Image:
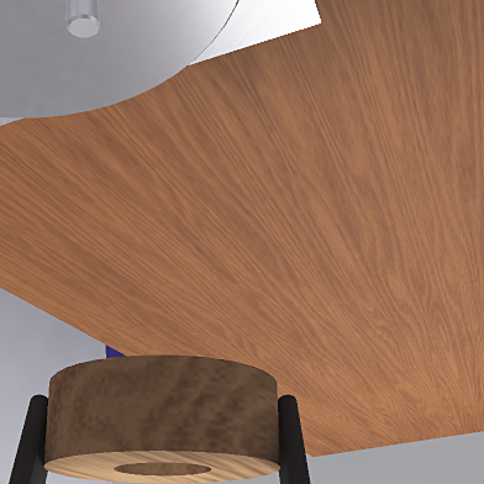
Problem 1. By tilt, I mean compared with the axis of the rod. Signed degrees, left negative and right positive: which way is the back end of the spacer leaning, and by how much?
-5°
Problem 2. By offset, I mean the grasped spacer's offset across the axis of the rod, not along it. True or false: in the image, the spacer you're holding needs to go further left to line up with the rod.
True
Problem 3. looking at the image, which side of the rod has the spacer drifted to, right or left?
right
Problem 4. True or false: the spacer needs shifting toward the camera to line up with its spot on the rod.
True
